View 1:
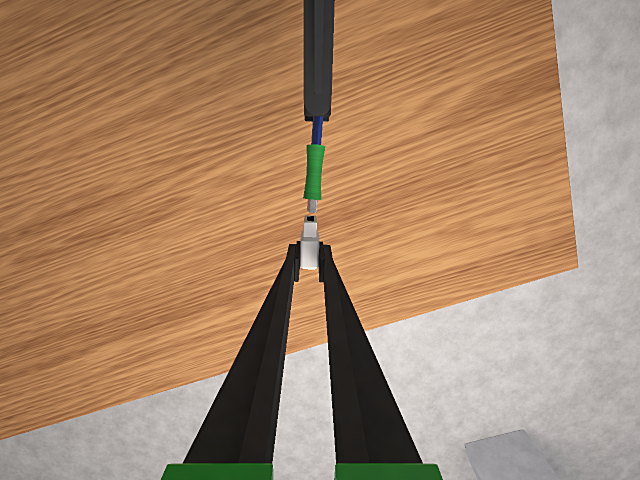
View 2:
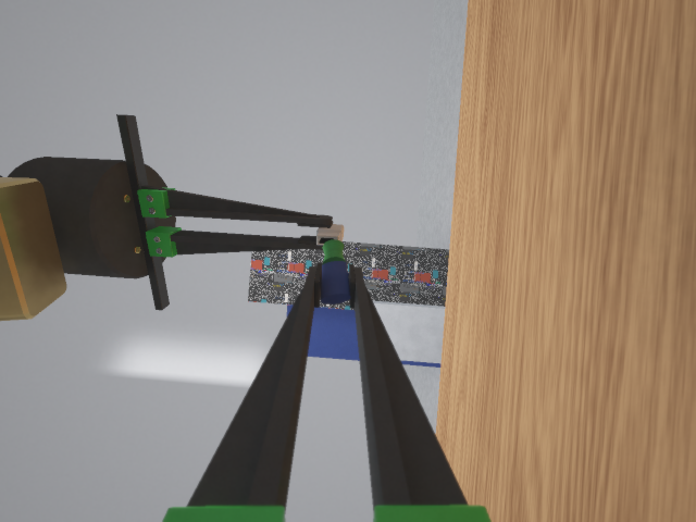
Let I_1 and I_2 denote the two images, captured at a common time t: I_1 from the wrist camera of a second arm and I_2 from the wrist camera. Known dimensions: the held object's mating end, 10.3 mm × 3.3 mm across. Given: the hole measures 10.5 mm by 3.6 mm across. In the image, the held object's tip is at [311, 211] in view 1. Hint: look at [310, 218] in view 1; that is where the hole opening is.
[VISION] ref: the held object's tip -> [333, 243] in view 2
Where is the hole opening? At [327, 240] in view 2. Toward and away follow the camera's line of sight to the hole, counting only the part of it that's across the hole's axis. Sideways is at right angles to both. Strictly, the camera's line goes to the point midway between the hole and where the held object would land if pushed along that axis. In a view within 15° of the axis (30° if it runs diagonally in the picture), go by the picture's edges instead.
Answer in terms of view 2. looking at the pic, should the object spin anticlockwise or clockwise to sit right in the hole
clockwise

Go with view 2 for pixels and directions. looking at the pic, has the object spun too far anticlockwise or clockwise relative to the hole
anticlockwise

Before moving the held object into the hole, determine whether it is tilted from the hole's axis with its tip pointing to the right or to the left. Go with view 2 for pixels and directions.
left

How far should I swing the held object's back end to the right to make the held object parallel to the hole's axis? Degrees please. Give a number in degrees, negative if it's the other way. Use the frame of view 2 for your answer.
-7.9
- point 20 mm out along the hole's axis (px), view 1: [311, 176]
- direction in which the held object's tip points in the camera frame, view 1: [-0.08, 0.98, 0.19]
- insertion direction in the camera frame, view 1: [-0.03, 0.95, 0.32]
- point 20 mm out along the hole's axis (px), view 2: [322, 251]
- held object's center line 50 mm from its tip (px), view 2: [334, 282]
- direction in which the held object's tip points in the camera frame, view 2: [-0.06, -0.40, 0.91]
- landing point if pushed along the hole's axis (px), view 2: [333, 241]
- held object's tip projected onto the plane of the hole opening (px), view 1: [311, 216]
